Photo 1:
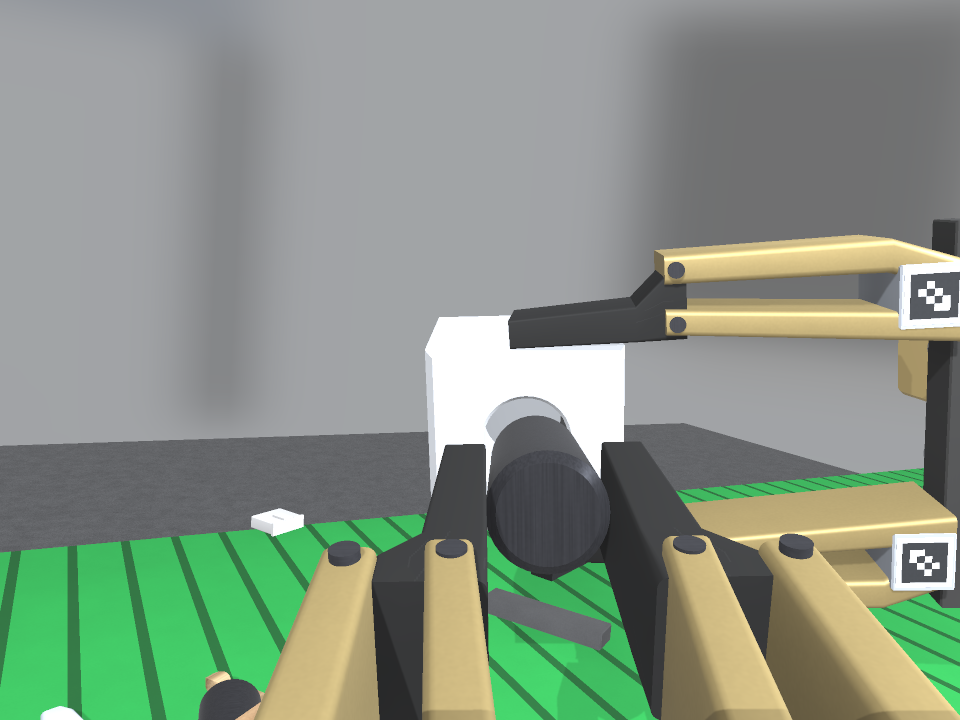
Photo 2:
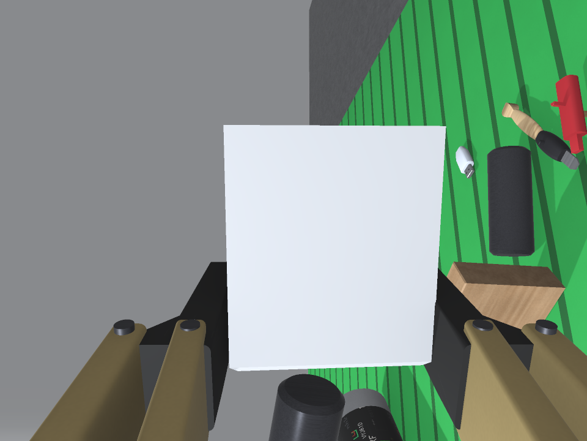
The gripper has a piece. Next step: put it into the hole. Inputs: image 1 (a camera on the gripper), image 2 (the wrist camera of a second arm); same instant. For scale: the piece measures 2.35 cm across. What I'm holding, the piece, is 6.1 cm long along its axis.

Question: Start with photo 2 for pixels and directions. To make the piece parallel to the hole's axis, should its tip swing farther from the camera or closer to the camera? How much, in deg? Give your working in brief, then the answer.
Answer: Tip at [312, 389]
10 mm back along its center line: [307, 415]
If it were straight, that would be at [312, 415]
The difference has a component of 0.0 px farther from the camera
At about 1.72 px/mm, that's 0.0 / 1.72 = 0.0 mm
Its back end leans asin(0.0 / 10) = 0° that way
=> 0 degrees

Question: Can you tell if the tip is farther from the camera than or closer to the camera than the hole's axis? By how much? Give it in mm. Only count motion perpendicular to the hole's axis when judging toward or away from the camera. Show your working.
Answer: Photo 2: tip at [312, 389], hole at [317, 328]
Photo 1: tip at [535, 458], hole at [526, 440]
Let g be the gap along the axis, d the offset away from photo 2's camera, and s the offset to the right in photo 2
s ≈ -1.6 mm
In photo 2 it looks 20.2 mm out along the axis: 0.92 g - 0.4 d = 20.2
In photo 1 it looks 1.7 mm across the axis (right is positive): -1.0 d - 0.02 s = 1.7
Solving: g = 21.2 mm, d = -1.7 mm
=> 1.7 mm closer

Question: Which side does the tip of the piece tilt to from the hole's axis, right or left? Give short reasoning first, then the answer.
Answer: Tip at [312, 389]
10 mm back along its center line: [307, 415]
If it were straight, that would be at [312, 415]
The difference has a component of 4.8 px left
At about 2.88 px/mm, that's 4.8 / 2.88 = 1.7 mm
Its back end leans asin(1.7 / 10) = 10° that way, so its tip points right
=> Right

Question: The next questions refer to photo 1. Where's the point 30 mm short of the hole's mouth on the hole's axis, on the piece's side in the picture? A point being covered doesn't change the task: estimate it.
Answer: [531, 476]

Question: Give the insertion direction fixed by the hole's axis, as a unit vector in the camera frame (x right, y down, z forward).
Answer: [0.00, -0.19, 0.98]

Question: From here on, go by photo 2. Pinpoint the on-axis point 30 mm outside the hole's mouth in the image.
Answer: [316, 409]

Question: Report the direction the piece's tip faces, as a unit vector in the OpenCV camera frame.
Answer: [0.17, -0.97, -0.17]

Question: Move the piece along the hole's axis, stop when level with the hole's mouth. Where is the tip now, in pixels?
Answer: [312, 330]

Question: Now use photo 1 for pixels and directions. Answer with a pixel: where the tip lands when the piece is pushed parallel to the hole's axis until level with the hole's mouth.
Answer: [530, 434]

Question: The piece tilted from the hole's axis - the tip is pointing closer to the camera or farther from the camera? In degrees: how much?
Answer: 10 degrees farther

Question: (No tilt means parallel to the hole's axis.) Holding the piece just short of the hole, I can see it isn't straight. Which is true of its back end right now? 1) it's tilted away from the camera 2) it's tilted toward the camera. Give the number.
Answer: 2
